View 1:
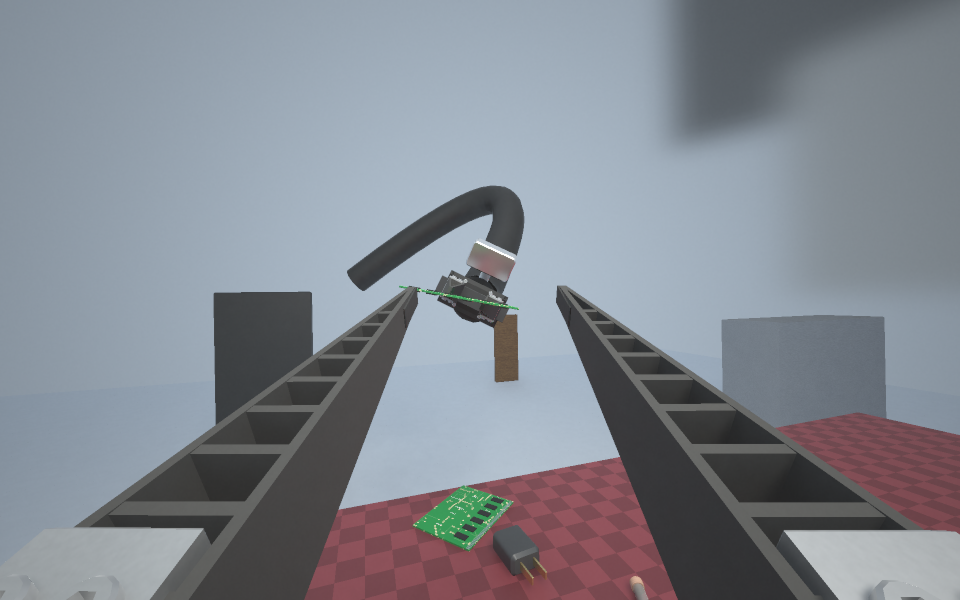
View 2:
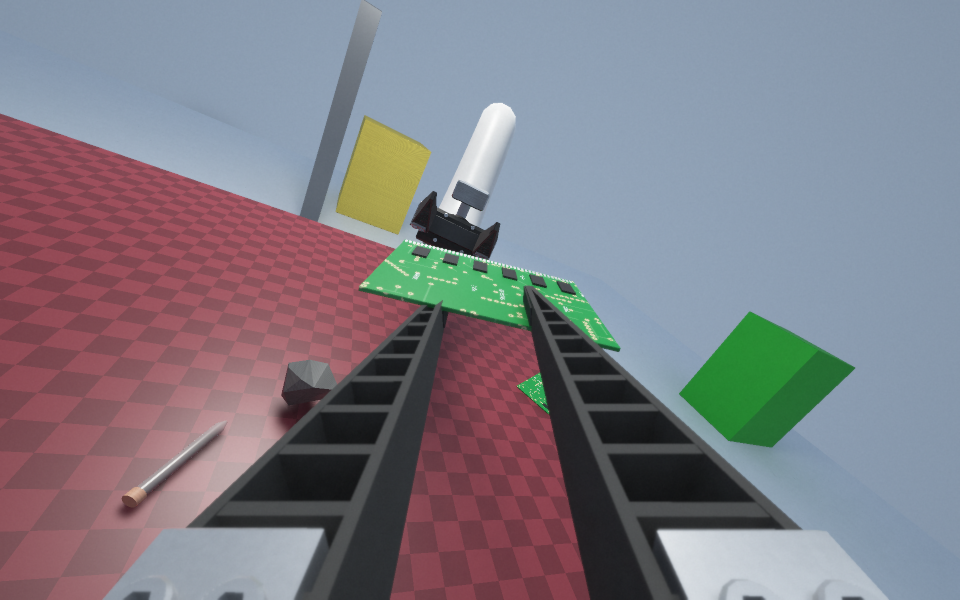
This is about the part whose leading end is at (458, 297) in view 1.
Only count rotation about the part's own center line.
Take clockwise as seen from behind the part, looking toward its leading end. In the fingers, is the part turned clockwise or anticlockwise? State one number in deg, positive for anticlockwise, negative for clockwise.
-15.2
